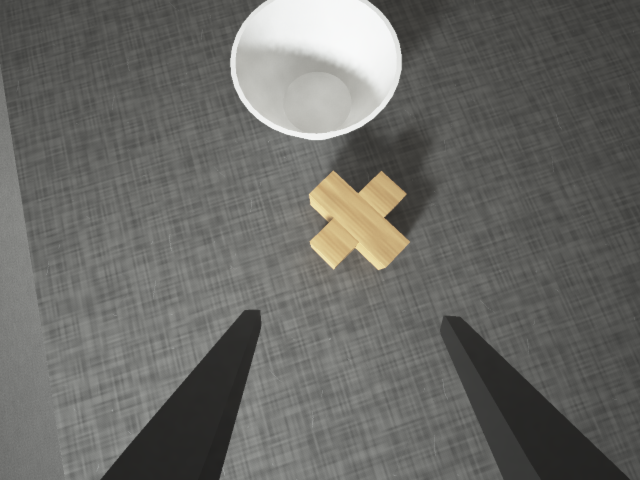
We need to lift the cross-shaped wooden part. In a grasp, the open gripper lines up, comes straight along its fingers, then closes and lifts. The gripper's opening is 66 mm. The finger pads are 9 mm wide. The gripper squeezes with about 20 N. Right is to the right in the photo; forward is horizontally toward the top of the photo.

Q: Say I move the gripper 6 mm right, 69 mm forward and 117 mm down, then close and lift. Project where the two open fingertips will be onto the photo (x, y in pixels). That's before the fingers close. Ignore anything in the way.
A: (302, 213) and (386, 215)

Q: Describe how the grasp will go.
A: A finger hits the cross-shaped wooden part on the way in.

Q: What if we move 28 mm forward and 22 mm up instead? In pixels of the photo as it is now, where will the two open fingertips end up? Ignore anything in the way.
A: (249, 231) and (463, 237)

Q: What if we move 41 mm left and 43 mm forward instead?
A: (161, 203) and (328, 207)
